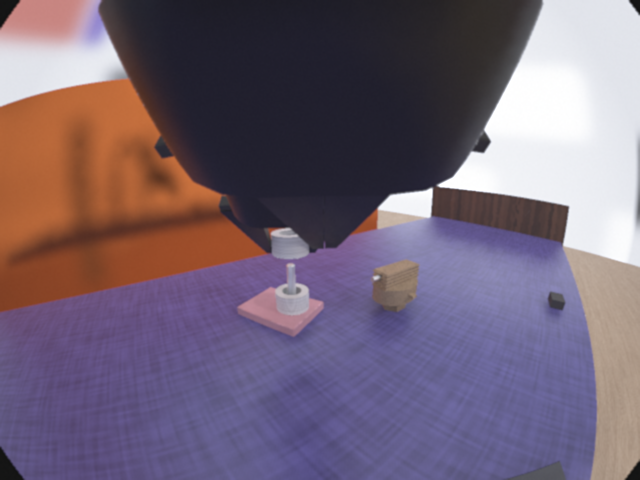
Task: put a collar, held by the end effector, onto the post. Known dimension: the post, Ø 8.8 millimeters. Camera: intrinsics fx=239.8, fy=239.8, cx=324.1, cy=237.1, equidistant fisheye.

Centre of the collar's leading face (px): [290, 252]
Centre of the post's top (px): [290, 264]
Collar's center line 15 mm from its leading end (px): [290, 237]
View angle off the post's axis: 69°
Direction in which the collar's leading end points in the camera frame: [0.00, 0.97, 0.26]
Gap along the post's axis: 15.2 mm
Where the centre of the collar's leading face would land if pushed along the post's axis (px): [291, 267]
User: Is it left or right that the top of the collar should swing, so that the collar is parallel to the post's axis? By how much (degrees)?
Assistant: 0°
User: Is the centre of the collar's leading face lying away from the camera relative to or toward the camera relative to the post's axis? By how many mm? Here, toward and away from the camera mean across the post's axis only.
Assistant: Hard to tell from this view: somewhere between 15.0 mm toward and 3.0 mm toward. A closer look or another angle would help.
